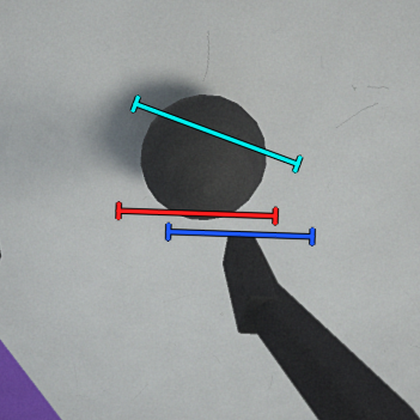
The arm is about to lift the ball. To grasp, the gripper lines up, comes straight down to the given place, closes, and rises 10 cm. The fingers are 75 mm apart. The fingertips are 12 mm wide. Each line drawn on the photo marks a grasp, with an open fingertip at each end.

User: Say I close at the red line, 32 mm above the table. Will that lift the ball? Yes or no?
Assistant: No
